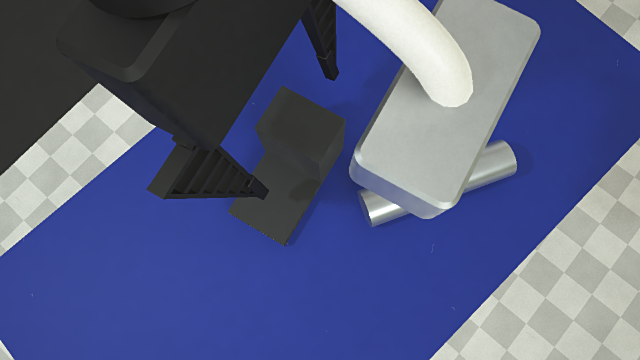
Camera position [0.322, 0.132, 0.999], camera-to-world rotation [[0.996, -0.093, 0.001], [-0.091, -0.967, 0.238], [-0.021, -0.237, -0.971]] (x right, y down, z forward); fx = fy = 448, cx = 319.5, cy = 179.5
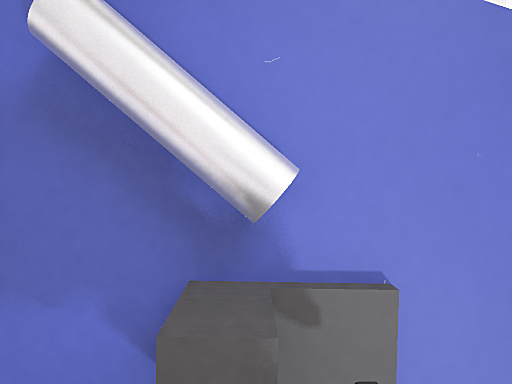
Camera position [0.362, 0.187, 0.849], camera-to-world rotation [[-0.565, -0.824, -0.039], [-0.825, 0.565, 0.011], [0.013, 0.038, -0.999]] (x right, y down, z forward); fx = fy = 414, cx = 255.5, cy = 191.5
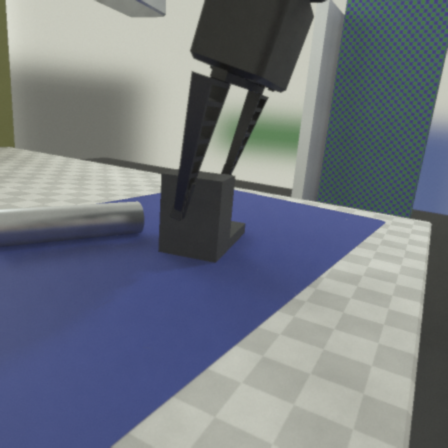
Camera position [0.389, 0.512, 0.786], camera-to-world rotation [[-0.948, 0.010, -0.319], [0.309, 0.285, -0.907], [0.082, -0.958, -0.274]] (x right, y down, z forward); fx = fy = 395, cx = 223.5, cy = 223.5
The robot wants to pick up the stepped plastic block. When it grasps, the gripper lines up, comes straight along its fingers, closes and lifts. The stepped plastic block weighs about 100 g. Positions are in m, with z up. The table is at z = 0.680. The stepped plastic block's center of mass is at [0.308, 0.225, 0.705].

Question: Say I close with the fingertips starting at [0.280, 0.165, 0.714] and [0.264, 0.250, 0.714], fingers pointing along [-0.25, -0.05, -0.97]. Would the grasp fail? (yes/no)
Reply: yes
